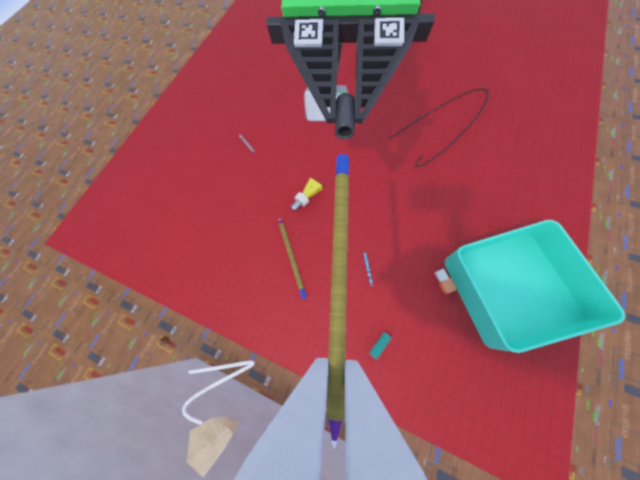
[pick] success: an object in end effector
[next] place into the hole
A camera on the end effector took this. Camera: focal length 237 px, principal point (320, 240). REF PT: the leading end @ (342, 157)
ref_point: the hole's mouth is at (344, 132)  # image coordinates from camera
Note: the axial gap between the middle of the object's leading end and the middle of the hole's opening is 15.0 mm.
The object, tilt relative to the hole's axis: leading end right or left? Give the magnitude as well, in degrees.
0°

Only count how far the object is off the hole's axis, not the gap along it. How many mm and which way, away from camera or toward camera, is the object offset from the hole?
4.1 mm away from the camera.

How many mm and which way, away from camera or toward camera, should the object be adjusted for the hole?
4.1 mm toward the camera.

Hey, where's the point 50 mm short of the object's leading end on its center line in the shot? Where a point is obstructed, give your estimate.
(340, 233)

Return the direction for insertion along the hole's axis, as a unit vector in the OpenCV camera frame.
[0.06, -0.94, 0.34]

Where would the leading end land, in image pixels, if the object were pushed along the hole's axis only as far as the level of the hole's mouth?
(343, 137)

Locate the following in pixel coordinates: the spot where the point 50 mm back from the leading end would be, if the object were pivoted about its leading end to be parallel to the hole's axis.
(340, 233)
